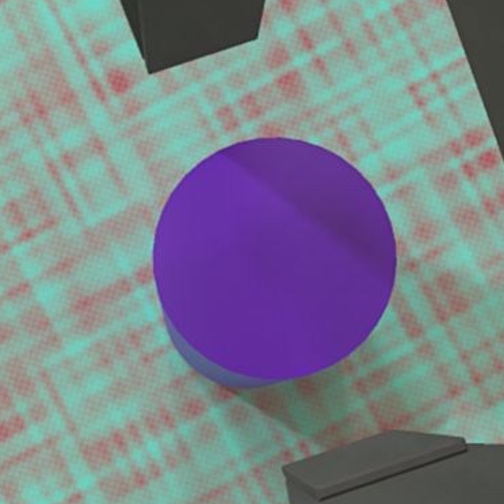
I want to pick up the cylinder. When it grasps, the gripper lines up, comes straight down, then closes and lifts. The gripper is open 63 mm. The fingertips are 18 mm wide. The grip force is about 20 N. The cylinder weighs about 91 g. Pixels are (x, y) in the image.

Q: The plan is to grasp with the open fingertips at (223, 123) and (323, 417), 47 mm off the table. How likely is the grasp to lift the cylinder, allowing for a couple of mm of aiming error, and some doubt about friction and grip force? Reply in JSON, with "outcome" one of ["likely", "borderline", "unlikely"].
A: {"outcome": "likely"}
